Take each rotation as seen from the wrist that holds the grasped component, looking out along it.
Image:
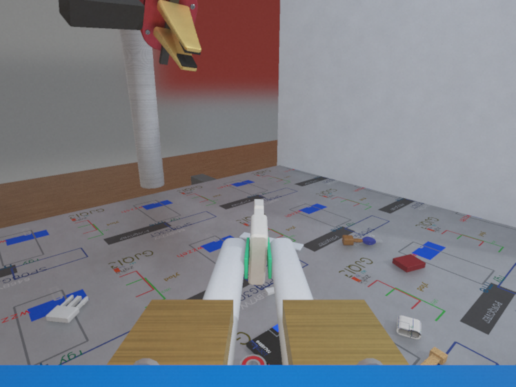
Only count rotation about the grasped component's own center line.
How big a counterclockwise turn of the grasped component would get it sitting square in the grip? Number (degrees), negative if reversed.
3

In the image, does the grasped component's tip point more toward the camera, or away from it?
away
